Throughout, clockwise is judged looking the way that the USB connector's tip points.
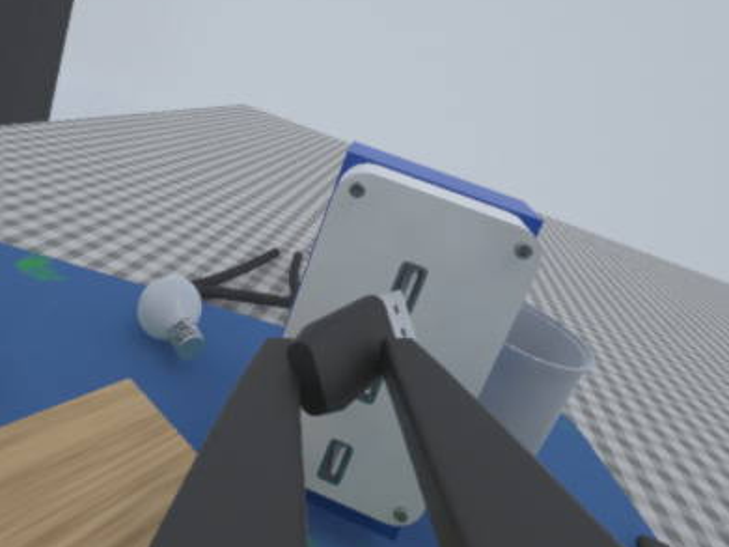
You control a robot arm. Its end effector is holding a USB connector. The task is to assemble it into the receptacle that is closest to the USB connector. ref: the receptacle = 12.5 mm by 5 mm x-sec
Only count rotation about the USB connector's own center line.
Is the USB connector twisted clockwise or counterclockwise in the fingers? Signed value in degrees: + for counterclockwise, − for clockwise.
20
